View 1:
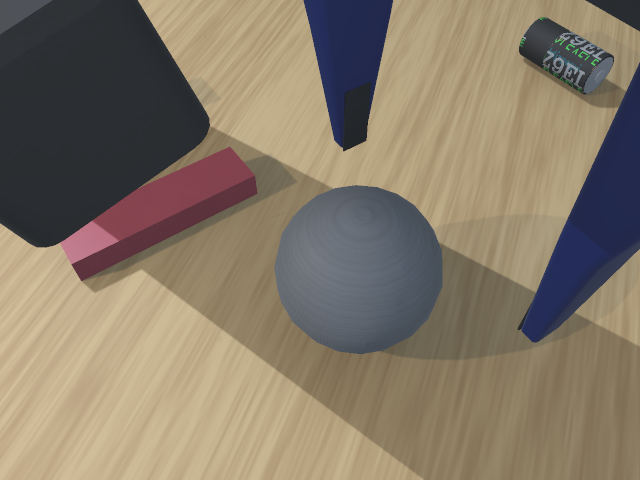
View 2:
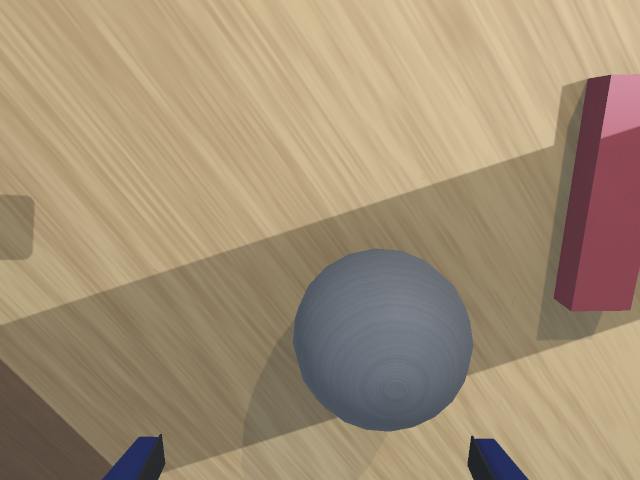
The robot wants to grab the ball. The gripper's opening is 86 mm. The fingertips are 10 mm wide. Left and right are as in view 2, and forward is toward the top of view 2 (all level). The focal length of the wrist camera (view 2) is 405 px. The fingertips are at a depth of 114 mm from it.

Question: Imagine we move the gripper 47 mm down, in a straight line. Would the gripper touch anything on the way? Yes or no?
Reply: Yes

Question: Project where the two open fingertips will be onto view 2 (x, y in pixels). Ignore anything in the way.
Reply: (207, 356) and (426, 358)

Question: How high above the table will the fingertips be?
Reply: 35 mm

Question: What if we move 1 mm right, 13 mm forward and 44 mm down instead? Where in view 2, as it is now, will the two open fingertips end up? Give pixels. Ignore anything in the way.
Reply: (206, 330) and (433, 332)
